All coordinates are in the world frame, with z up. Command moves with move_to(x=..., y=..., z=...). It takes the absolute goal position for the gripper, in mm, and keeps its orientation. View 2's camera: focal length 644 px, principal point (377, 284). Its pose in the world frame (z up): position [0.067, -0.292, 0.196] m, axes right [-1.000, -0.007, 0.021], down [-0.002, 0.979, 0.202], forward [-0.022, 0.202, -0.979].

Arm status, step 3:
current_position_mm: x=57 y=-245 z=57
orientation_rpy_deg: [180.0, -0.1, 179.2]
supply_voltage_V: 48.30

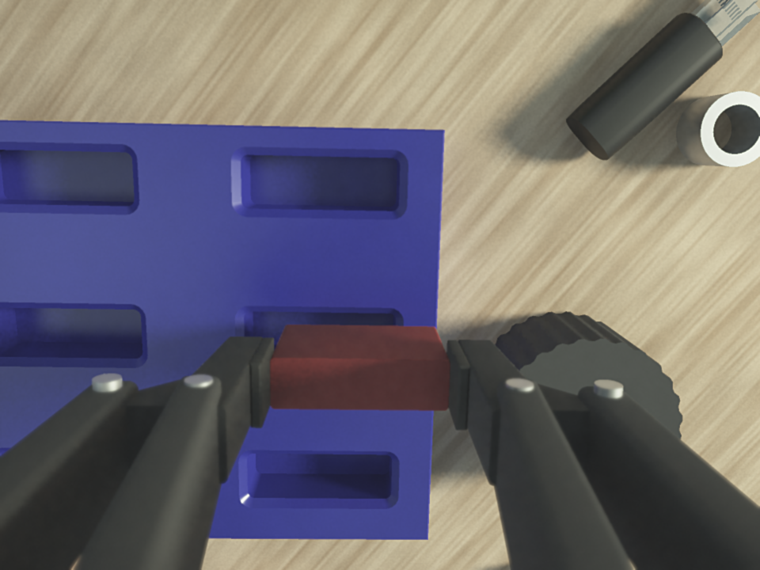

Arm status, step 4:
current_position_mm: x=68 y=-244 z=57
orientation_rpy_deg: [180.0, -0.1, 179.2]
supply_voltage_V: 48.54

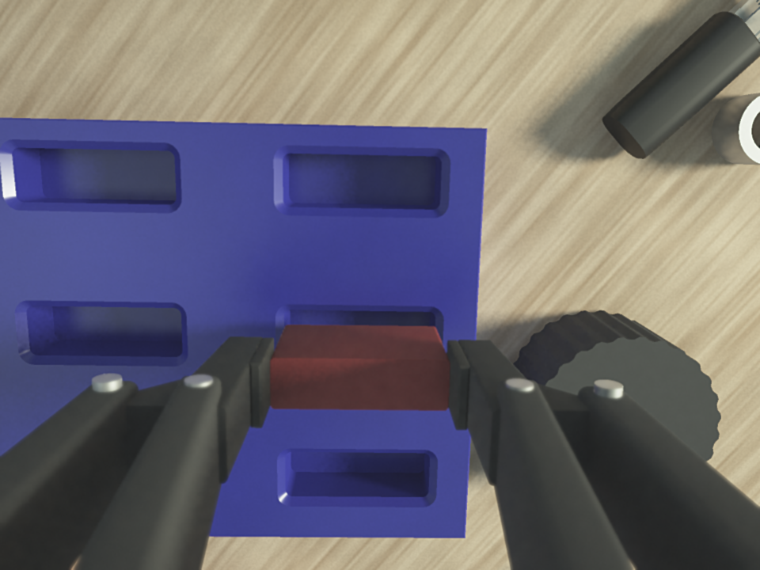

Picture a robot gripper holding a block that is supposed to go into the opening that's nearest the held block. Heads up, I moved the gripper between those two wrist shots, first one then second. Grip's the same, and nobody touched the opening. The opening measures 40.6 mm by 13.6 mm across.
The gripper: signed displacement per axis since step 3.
x=11 y=1 z=0
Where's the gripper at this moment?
x=68 y=-244 z=57
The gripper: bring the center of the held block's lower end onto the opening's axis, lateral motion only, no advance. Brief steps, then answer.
Now at x=68 y=-244 z=57
Move by x=0 y=-1 z=0
x: 68 + 0 = 68
y: -244 - 1 = -245
z: 57 + 0 = 57
Answer: move_to(x=68, y=-245, z=57)
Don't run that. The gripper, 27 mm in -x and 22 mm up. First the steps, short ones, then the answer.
Now at x=68 y=-244 z=57
Move by x=-27 y=0 z=22
x: 68 - 27 = 41
y: -244 + 0 = -244
z: 57 + 22 = 79
Answer: move_to(x=41, y=-244, z=79)
